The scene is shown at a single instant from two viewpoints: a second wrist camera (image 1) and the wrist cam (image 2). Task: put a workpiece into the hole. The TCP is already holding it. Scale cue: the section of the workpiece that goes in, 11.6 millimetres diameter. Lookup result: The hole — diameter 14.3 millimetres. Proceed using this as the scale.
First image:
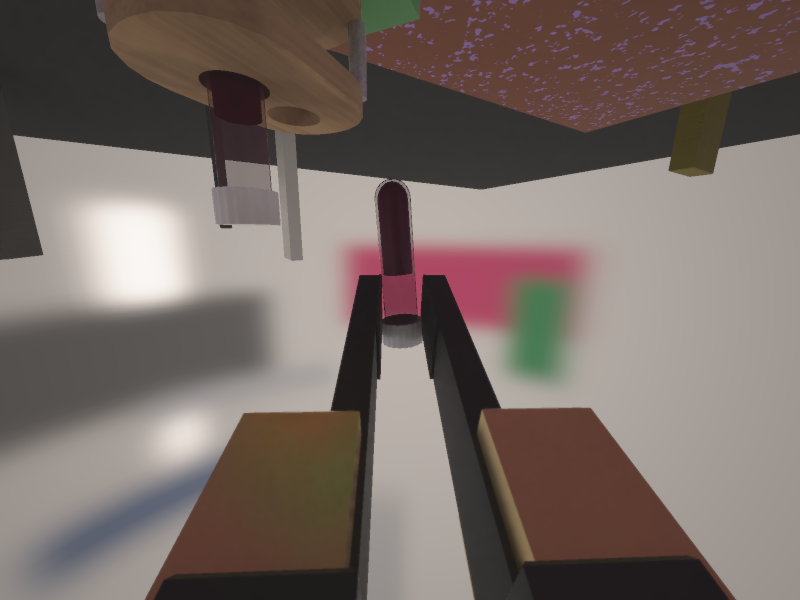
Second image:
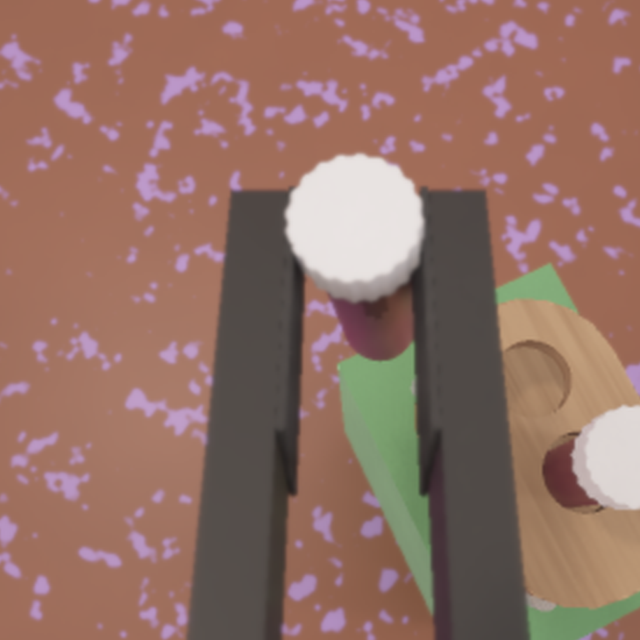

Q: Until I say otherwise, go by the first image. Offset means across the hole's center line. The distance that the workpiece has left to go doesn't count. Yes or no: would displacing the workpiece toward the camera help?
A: Yes
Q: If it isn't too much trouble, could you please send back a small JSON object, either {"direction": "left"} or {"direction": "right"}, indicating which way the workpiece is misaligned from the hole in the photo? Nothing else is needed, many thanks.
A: {"direction": "right"}
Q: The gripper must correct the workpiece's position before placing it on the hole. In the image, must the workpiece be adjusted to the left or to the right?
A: To the left
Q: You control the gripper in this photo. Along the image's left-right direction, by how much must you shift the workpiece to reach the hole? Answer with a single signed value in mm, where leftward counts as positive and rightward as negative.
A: +28.2 mm
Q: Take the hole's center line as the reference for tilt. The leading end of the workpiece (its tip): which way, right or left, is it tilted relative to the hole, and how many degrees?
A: Left, 5°
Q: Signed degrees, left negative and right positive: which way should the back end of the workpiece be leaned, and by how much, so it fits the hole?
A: -5°
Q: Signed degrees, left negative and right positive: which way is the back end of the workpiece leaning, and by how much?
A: +5°
